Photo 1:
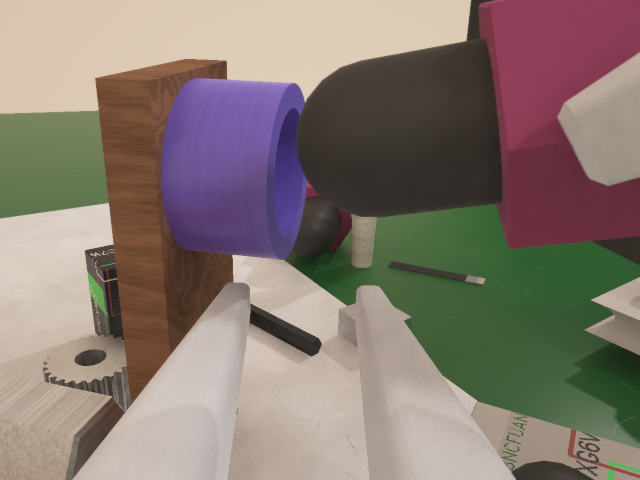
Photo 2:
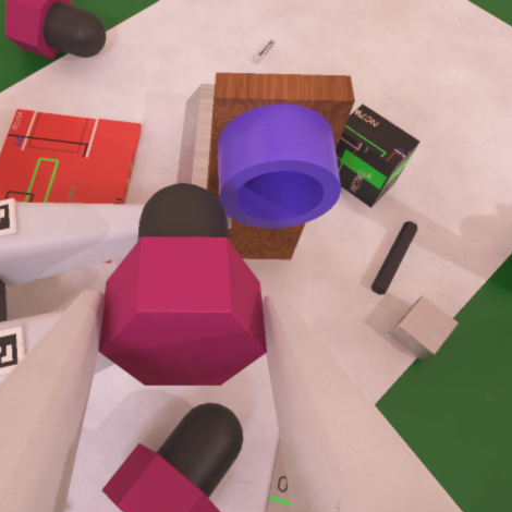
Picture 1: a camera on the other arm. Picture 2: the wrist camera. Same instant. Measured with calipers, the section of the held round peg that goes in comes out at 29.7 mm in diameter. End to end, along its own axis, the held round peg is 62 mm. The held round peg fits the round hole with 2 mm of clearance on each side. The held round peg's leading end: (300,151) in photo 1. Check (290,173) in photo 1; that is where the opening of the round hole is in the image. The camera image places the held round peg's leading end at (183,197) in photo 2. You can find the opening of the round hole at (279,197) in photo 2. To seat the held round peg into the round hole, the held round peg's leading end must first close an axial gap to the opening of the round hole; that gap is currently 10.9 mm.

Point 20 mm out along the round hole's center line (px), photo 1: (365,178)
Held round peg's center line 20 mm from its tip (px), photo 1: (402,135)
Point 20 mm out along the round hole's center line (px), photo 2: (282,242)
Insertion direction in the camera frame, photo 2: [0.01, -0.89, 0.46]
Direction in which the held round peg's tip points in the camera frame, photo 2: [-0.01, -0.77, 0.64]
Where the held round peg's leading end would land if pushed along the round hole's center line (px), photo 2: (183,172)
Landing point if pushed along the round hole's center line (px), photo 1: (247,147)
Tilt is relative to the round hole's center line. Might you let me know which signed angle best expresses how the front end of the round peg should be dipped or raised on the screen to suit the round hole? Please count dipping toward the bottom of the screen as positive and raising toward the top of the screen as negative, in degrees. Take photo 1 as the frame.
-12°
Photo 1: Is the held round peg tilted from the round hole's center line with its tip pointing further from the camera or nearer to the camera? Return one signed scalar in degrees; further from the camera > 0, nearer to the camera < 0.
3
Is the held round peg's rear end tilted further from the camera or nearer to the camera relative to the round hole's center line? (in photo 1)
Nearer
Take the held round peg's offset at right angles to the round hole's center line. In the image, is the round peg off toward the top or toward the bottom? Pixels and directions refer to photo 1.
Top
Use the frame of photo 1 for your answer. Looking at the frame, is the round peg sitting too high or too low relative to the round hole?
Too high
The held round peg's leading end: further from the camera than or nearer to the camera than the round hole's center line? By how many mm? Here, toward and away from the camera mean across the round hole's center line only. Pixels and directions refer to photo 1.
39 mm nearer
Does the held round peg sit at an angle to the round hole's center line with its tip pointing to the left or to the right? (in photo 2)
Left
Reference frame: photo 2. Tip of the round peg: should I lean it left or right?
Right.
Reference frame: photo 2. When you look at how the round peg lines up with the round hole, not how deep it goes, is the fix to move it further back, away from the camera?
Yes
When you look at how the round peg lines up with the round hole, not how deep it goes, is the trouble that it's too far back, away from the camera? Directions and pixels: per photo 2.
No
